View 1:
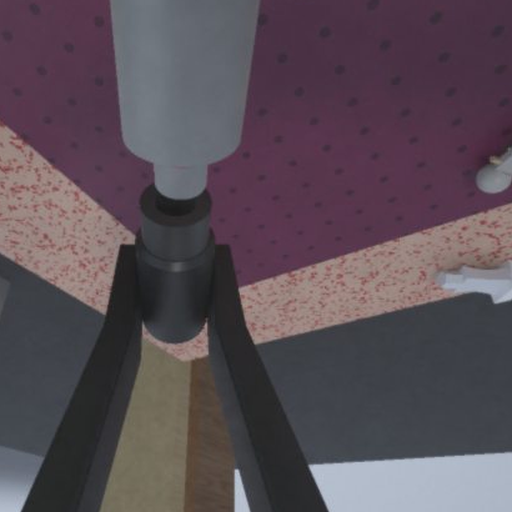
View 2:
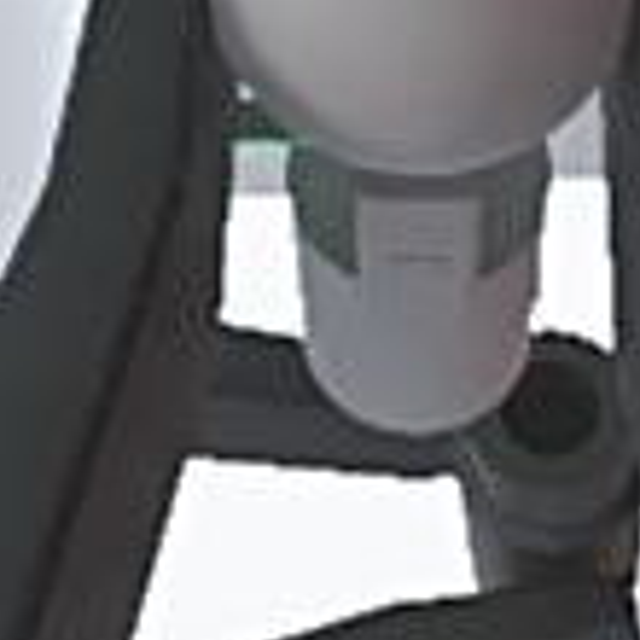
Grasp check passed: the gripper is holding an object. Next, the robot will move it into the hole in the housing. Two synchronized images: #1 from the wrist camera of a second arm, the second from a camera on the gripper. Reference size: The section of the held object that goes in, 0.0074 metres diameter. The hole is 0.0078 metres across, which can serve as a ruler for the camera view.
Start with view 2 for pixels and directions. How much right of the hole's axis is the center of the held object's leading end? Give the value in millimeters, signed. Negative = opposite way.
-9.4
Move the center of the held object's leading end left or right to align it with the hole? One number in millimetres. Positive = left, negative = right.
-9.4
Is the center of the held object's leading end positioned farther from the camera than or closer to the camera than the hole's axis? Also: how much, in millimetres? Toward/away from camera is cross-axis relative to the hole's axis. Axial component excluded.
0.3 mm closer
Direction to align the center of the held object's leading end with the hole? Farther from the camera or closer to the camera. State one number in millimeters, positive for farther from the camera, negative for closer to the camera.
0.3
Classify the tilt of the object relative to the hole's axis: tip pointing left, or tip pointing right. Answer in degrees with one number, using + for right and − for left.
-4
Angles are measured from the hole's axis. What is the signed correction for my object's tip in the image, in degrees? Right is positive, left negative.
4°
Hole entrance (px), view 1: (175, 201)
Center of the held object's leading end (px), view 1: (180, 184)
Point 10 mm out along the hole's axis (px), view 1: (176, 153)
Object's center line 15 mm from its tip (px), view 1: (183, 76)
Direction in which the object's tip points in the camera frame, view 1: [-0.01, 0.64, 0.77]
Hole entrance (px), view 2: (550, 407)
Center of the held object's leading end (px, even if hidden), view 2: (416, 367)
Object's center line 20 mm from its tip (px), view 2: (417, 245)
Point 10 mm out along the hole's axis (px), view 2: (548, 357)
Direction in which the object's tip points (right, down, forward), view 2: [0.00, 0.51, 0.86]
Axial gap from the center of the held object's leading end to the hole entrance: 11.6 mm
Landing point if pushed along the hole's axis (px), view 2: (427, 424)
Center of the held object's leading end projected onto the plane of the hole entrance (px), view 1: (179, 239)
